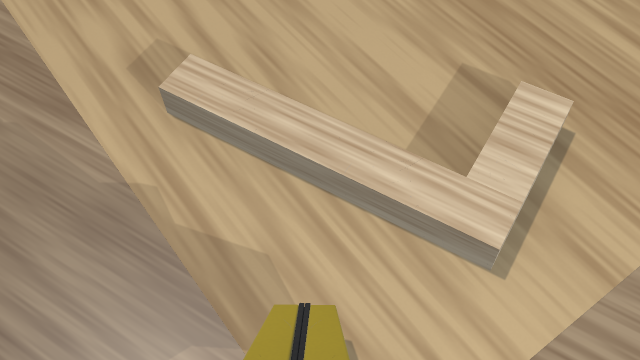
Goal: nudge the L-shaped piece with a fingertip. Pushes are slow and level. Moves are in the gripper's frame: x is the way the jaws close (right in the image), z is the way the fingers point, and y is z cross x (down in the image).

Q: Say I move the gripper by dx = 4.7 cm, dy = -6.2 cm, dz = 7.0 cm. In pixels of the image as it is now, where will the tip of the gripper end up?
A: (450, 74)

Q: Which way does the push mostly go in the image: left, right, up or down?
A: up

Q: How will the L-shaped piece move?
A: It slides, and turns counterclockwise by about 40° (seen from above).

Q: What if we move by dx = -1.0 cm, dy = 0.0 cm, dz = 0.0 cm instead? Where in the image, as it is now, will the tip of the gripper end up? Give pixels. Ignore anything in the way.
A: (269, 331)
